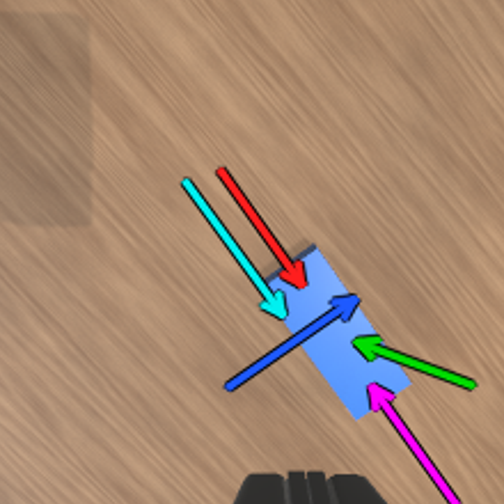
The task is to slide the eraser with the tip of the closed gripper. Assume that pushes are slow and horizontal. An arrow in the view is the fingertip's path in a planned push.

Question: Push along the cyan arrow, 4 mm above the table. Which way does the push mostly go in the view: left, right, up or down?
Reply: down

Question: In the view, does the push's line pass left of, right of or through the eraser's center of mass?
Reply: Left of it

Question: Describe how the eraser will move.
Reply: It slides, and turns counterclockwise by about 15° (seen from above).
